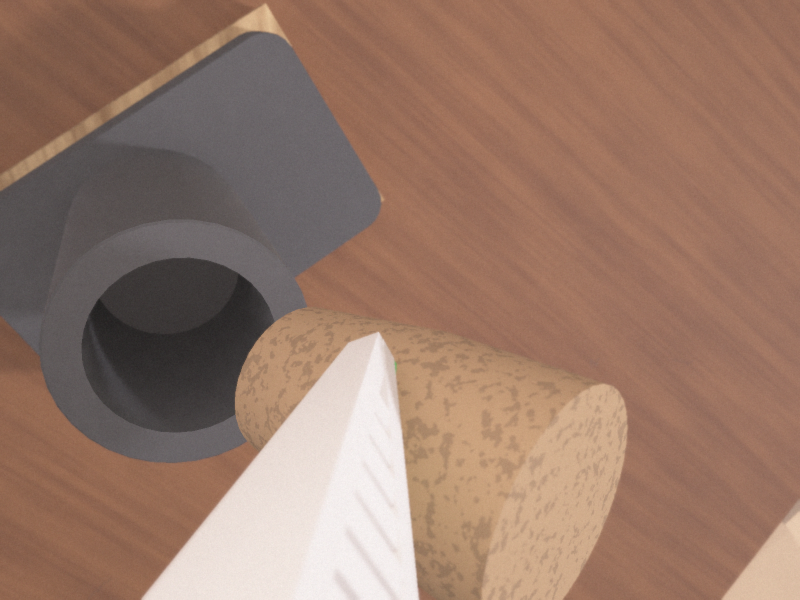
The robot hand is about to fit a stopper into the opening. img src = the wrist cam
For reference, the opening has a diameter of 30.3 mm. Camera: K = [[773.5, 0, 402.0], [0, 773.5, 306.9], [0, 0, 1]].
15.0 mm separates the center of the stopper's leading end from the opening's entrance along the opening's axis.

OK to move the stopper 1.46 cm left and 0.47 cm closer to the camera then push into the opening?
No. Swing the stopper's rear end 28° left and 11° closer to the camera, pivoting on its tip. Then make that move, and guide it straight in.
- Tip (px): (296, 380)
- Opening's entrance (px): (183, 348)
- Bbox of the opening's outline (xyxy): [81, 257, 276, 432]
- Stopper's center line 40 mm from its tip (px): (522, 493)
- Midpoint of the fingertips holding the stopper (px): (432, 456)
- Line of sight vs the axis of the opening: 23°
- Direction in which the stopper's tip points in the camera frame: [-0.76, -0.28, 0.59]
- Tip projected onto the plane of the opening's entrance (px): (278, 343)
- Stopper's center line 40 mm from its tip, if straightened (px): (375, 539)
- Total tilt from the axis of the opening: 30°
